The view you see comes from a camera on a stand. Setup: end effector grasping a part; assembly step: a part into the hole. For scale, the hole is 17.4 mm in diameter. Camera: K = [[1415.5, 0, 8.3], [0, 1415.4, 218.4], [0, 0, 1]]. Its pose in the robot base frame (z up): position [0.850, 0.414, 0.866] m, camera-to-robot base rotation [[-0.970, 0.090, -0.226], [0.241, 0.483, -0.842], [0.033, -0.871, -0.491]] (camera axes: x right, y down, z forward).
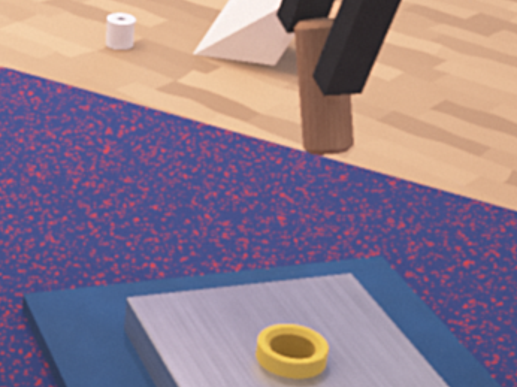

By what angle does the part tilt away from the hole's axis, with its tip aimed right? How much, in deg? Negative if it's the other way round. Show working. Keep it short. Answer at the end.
Tip at (328, 151)
30 mm back along its center line: (322, 64)
If it were straight, that would be at (341, 71)
The difference has a component of 19.9 px left
At about 3.04 px/mm, that's 19.9 / 3.04 = 6.5 mm
Its top leans asin(6.5 / 30) = 13° that way, so its tip points right
Answer: 13
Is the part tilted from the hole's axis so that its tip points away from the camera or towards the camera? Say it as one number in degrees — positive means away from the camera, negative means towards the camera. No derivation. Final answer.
-16
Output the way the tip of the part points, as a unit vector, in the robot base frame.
[-0.06, 0.34, -0.94]
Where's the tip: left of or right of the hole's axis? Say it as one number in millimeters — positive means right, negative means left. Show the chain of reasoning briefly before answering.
Tip at (328, 151), hole at (293, 342)
Gap along the axis ≈ 81.6 mm
Pushed straight in, it lands at (297, 347)
Its miss has a component of 4.6 px right
Scale that way ≈ 2.74 px/mm
Offset = 4.6 / 2.74 = 1.7 mm
Answer: 1.7
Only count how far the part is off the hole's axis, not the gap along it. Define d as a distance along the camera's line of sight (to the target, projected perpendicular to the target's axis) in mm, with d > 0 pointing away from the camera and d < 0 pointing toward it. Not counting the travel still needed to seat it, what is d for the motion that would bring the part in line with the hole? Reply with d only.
2.9
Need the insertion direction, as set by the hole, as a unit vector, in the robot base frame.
[0.00, 0.00, -1.00]
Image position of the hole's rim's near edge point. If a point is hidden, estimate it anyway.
(291, 355)
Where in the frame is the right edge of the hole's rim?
(316, 346)
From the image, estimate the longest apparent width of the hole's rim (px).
47
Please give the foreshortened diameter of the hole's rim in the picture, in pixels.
25
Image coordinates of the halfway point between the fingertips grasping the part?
(317, 53)
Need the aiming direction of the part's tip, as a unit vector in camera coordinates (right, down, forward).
[0.11, 0.98, 0.19]
